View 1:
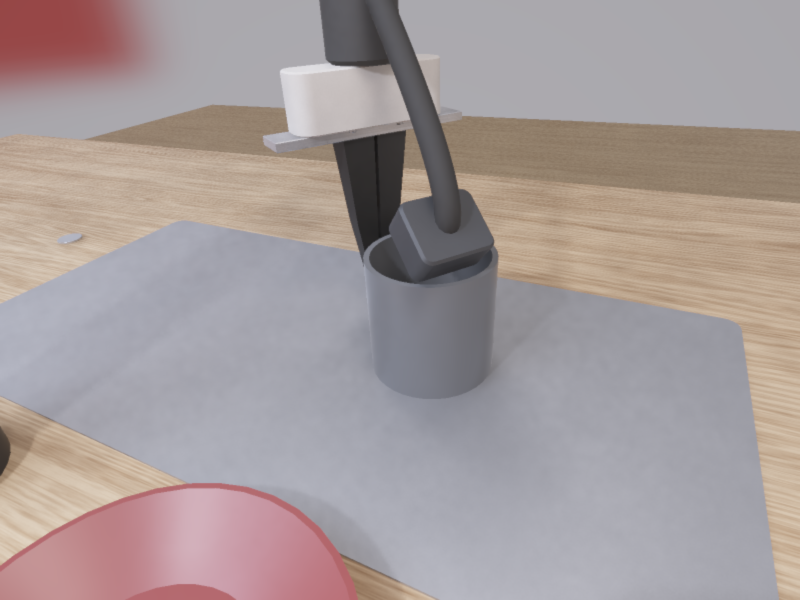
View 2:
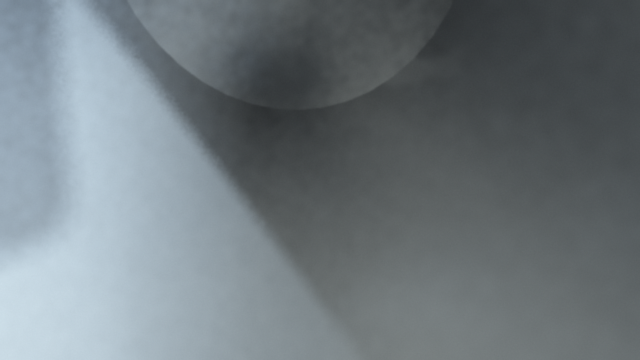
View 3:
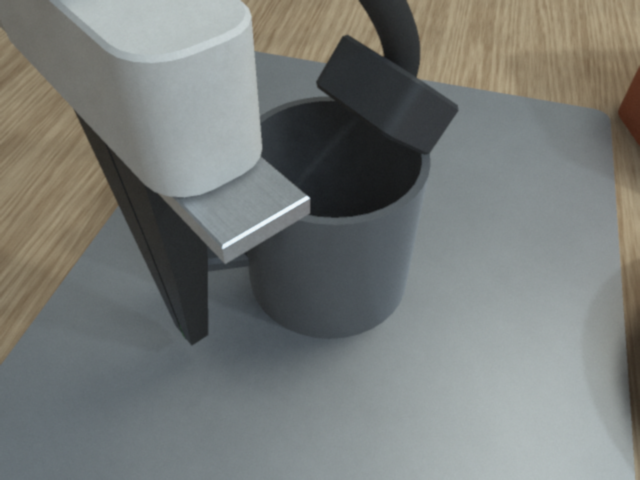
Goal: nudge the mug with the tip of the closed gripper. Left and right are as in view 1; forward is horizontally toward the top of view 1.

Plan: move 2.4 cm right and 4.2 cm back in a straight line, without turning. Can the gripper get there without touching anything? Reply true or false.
false
